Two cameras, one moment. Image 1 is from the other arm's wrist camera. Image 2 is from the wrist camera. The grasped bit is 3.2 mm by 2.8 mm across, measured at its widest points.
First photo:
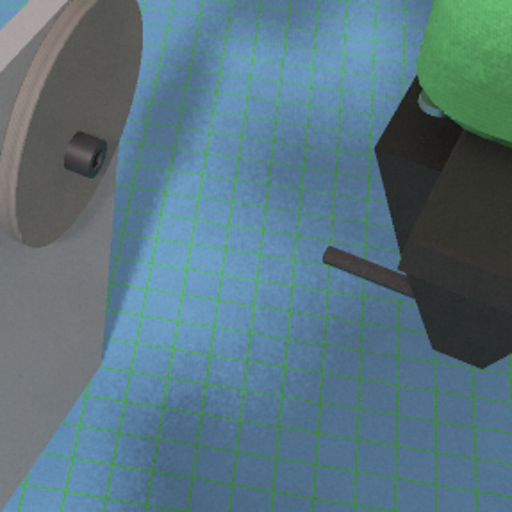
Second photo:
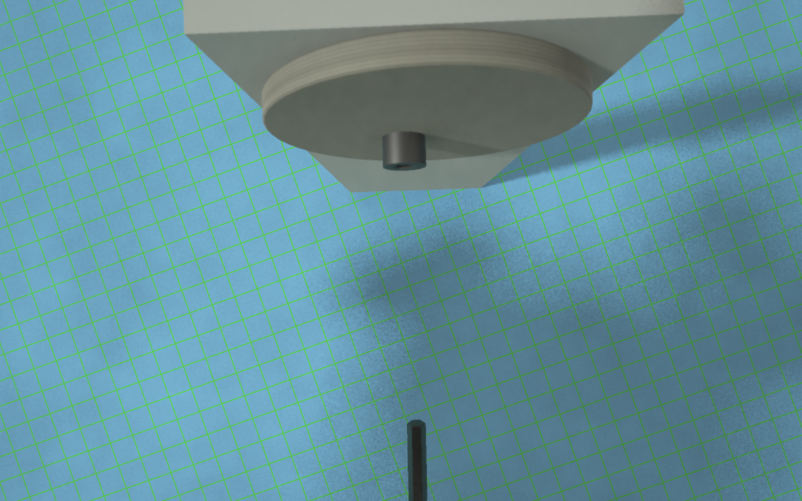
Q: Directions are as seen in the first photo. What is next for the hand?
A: Shift the grasped bit 1 mm toward the top of the picture and 2 mm toward the viewer. Then slide it straight in.
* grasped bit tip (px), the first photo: (325, 253)
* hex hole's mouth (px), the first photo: (97, 159)
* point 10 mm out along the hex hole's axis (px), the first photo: (149, 179)
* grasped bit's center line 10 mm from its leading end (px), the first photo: (381, 276)
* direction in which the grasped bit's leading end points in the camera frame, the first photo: [-0.88, -0.38, 0.28]
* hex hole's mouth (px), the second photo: (404, 166)
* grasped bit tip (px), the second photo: (416, 422)
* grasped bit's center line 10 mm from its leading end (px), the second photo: (417, 481)
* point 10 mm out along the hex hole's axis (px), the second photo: (406, 227)
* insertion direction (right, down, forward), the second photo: [-0.03, -1.00, 0.00]
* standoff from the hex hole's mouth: 43 mm
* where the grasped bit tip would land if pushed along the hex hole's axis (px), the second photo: (408, 168)
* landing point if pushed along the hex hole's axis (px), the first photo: (99, 165)
